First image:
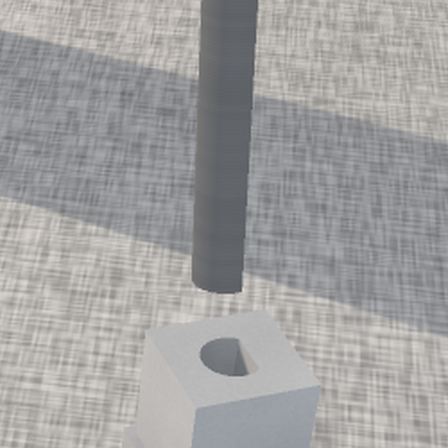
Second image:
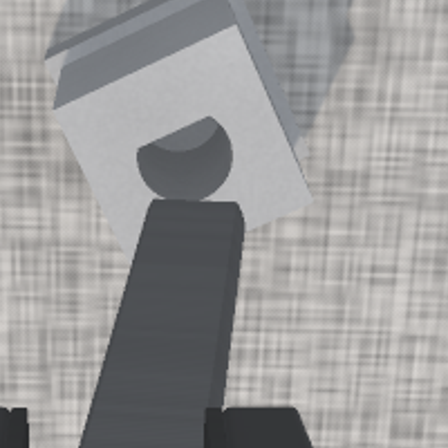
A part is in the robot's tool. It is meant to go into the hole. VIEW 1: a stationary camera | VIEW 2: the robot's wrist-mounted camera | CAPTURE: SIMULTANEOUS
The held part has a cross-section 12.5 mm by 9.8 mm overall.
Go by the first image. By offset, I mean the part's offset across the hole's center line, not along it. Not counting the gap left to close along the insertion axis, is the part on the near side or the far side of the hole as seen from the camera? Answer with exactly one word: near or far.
near
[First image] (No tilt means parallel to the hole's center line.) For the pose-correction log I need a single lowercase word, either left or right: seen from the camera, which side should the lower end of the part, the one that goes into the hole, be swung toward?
left
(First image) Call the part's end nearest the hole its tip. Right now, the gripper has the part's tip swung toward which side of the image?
Right
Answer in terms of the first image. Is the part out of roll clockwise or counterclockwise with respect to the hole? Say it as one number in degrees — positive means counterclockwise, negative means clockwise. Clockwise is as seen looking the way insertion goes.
-25
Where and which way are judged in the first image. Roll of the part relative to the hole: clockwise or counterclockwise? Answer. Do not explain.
clockwise
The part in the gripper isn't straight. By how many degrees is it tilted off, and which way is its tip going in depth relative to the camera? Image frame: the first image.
7°, tip toward the camera
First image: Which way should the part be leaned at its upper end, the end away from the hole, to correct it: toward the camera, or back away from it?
Toward the camera
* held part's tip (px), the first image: (223,278)
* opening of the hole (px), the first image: (231,356)
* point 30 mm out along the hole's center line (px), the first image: (250,228)
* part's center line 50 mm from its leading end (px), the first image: (236,21)
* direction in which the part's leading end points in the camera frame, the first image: [0.02, 0.82, 0.57]
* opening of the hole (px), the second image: (184,156)
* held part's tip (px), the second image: (194,227)
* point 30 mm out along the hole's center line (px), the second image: (193,228)
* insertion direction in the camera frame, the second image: [0.01, -0.40, 0.92]
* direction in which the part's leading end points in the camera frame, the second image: [0.13, -0.46, 0.88]
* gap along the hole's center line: 18.6 mm
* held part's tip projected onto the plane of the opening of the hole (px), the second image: (188,183)
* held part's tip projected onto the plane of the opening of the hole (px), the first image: (213,356)
